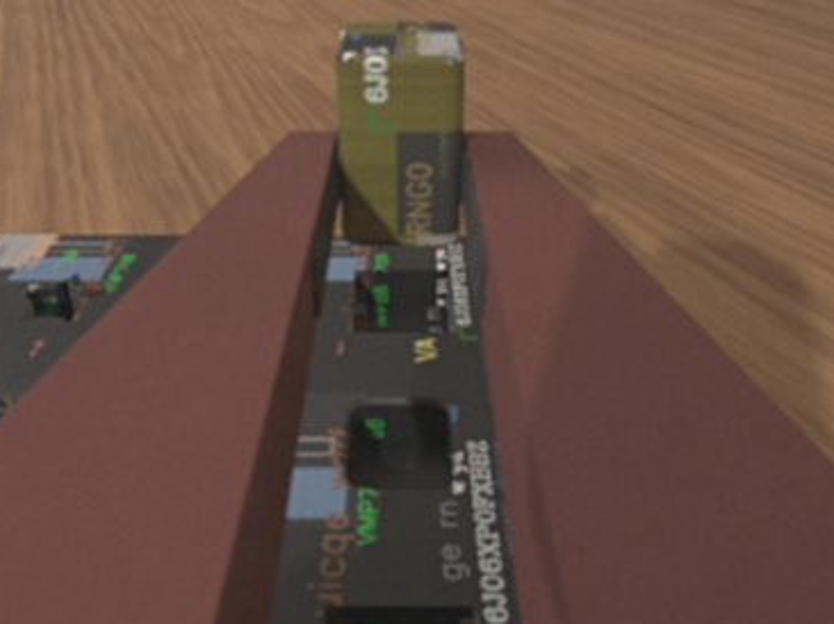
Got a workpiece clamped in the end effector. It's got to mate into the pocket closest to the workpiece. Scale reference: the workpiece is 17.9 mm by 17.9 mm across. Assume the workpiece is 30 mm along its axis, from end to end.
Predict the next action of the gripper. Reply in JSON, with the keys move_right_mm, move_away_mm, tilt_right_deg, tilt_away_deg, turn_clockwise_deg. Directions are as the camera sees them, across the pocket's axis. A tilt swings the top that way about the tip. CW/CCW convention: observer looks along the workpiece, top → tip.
{"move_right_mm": -0.2, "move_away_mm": -0.5, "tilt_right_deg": 0, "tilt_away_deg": 0, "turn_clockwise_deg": 0}
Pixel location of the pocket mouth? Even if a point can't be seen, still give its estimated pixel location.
[400, 440]
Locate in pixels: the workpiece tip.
[400, 218]
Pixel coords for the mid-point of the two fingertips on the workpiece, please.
[400, 151]
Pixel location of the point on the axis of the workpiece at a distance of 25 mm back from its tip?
[400, 69]
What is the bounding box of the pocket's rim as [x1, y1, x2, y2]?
[344, 400, 456, 484]
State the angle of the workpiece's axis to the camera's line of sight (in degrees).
59 deg
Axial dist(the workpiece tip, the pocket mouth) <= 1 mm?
No
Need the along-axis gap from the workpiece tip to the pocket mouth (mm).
46.3 mm
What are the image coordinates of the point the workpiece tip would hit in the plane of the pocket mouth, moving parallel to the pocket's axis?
[401, 437]
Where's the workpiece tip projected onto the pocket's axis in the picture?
[399, 219]
